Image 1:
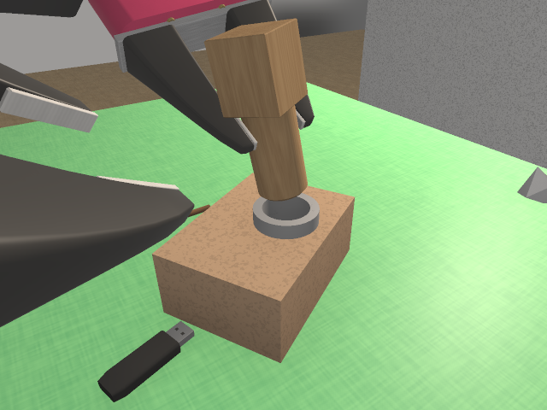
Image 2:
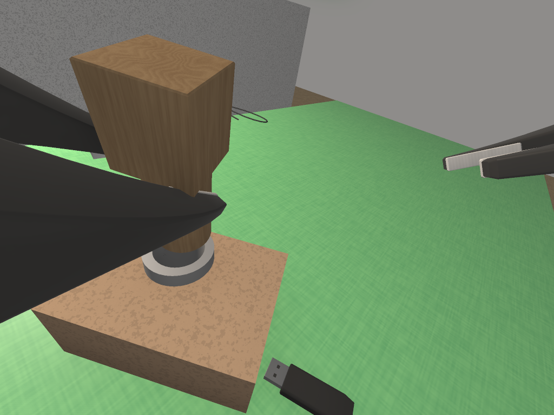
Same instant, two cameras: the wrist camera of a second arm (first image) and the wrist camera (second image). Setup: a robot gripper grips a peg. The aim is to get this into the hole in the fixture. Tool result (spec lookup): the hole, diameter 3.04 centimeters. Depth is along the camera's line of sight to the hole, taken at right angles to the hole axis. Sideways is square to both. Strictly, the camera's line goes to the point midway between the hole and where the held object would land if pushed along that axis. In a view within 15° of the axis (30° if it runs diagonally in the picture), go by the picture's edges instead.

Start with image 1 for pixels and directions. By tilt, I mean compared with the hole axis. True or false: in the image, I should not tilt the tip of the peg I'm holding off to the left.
False
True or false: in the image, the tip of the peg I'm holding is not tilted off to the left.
True
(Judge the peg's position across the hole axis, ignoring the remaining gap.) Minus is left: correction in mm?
1.7 mm
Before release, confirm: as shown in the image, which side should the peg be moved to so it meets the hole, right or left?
Right
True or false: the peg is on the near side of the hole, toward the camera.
True
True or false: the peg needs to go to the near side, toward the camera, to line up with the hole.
False
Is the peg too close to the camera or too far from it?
Too close
